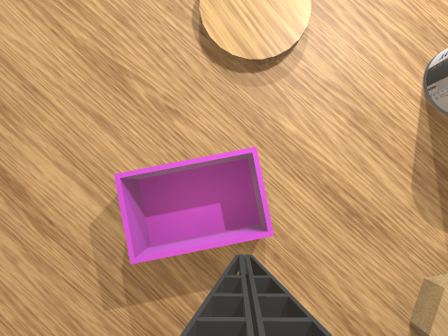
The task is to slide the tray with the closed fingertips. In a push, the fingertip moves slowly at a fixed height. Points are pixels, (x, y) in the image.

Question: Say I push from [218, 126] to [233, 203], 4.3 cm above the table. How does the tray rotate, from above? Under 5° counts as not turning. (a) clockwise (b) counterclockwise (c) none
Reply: a
